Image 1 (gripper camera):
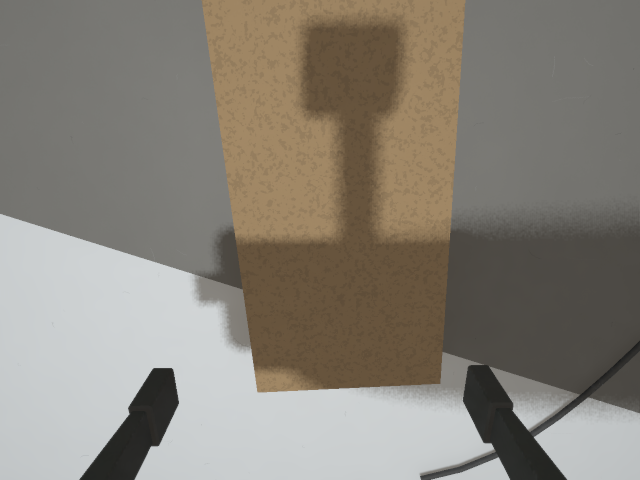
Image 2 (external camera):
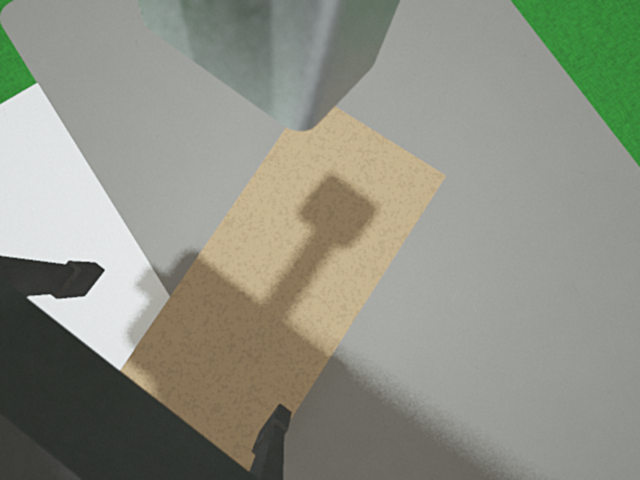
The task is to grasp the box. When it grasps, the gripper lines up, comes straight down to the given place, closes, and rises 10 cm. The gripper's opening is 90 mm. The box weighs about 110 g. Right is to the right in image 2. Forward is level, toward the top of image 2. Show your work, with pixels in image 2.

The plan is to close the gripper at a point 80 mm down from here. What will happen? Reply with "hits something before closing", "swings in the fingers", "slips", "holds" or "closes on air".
Open fingertips: (174, 280) and (288, 366)
Their height above the table: 10 mm
Way in: a finger hits the box at (288, 385).
Answer: hits something before closing
